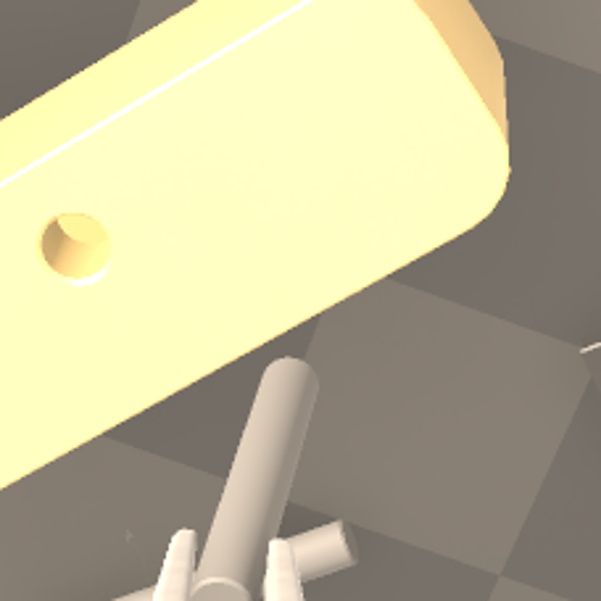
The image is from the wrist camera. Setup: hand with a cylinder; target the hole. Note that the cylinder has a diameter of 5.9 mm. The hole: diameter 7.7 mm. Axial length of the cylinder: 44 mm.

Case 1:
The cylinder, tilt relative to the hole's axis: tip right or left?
Right
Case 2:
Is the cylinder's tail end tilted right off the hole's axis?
No
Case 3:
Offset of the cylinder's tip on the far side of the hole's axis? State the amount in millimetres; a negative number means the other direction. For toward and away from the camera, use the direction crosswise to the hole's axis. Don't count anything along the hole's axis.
0.8
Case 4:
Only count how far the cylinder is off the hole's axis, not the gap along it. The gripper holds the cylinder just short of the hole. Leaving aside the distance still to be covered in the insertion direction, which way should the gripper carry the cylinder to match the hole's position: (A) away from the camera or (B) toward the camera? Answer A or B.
B
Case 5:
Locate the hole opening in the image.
(74, 249)
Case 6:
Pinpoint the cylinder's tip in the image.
(290, 382)
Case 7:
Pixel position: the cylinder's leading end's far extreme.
(283, 406)
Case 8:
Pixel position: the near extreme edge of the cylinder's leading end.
(297, 357)
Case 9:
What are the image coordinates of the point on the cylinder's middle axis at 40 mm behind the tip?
(227, 584)
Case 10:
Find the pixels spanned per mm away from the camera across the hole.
8.2
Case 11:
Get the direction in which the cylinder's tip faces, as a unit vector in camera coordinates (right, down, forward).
[0.16, -0.35, 0.92]
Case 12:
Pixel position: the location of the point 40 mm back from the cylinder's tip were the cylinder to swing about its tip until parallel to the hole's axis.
(259, 590)
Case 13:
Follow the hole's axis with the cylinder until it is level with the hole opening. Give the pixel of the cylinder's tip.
(300, 315)
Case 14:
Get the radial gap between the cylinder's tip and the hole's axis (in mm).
25.9 mm
